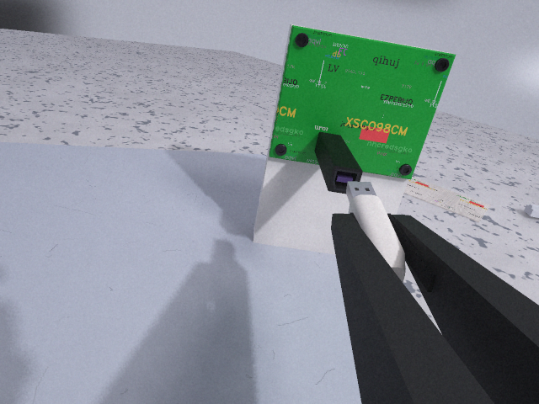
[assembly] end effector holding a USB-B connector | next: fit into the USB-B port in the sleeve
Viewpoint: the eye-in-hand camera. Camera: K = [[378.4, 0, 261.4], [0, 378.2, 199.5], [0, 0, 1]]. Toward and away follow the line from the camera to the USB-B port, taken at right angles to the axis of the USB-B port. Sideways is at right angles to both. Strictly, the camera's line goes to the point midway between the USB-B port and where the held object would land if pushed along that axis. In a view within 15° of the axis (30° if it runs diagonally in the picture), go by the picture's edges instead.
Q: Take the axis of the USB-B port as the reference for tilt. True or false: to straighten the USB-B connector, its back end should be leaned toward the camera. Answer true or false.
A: true
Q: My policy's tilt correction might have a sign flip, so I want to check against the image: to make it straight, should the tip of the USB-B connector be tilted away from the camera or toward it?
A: The tip should be tilted away from the camera.
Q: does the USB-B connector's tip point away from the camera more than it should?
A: no
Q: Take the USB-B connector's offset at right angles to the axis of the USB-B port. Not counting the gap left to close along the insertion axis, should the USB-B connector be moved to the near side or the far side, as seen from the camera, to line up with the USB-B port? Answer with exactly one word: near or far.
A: far
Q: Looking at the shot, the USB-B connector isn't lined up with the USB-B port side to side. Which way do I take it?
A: Left
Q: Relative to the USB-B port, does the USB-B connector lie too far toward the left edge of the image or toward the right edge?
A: It lies too far toward the right edge.
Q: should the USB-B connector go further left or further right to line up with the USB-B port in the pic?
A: further left
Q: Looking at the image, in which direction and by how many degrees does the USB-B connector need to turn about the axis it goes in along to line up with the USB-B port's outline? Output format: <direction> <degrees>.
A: clockwise 8
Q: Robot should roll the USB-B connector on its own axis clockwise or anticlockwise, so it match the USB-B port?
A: clockwise
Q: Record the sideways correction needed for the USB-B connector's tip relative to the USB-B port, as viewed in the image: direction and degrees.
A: Left, 4°
